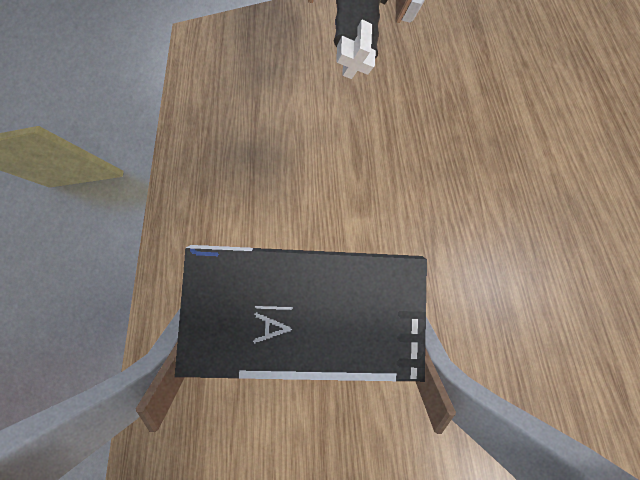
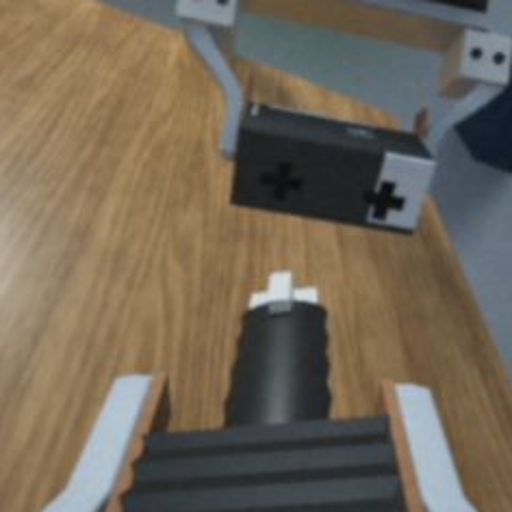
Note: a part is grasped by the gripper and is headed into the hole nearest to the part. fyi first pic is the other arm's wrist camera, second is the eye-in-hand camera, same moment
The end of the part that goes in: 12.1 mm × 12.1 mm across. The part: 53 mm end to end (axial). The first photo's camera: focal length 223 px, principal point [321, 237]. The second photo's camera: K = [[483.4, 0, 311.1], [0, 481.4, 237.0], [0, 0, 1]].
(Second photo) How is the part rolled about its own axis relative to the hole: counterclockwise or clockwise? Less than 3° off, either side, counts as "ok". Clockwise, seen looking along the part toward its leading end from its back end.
counterclockwise

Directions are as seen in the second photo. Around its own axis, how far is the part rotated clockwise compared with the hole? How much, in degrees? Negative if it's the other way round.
-18

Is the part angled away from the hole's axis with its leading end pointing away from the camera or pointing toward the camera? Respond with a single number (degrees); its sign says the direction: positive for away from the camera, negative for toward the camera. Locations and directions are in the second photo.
0

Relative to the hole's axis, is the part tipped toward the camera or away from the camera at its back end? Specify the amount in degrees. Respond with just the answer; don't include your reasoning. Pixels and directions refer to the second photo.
0°

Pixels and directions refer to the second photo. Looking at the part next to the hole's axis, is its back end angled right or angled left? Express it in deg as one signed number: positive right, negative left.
-1

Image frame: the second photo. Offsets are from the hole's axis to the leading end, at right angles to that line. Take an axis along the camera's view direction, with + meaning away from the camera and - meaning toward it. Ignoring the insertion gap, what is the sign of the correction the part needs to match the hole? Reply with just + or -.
+

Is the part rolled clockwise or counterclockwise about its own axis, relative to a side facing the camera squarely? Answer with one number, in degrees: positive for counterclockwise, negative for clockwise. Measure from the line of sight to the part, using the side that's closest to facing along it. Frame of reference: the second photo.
11

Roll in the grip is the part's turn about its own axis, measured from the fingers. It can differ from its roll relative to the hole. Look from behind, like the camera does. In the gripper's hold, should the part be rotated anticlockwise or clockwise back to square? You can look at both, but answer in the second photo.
It should be rotated clockwise by 11 degrees.

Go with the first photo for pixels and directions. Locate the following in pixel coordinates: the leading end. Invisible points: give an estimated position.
[355, 64]

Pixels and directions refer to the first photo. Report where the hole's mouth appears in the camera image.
[356, 252]

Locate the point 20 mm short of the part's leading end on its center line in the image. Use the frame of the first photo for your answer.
[358, 7]

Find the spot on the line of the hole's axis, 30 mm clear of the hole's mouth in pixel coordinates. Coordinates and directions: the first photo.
[360, 159]

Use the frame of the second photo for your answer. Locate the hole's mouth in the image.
[281, 182]

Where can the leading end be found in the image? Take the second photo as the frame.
[285, 298]

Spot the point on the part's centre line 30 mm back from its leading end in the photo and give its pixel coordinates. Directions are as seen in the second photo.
[275, 428]

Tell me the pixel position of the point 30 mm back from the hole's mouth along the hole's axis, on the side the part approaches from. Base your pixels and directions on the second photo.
[276, 228]

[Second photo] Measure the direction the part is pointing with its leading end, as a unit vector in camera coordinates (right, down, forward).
[0.00, -0.47, 0.88]

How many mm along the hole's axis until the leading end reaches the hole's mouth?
60.4 mm

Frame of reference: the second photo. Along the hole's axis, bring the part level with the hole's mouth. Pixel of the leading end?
[292, 180]

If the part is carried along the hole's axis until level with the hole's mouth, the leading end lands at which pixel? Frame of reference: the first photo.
[348, 252]

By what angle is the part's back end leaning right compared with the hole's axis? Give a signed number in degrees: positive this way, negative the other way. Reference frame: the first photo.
1

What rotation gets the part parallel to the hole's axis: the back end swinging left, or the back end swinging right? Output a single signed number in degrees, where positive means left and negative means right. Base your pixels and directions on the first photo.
1
